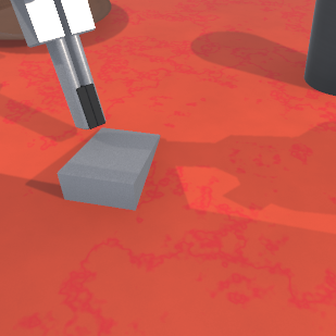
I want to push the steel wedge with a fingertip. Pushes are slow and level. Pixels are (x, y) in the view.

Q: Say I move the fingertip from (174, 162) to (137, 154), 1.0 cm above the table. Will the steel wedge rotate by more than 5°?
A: Yes.
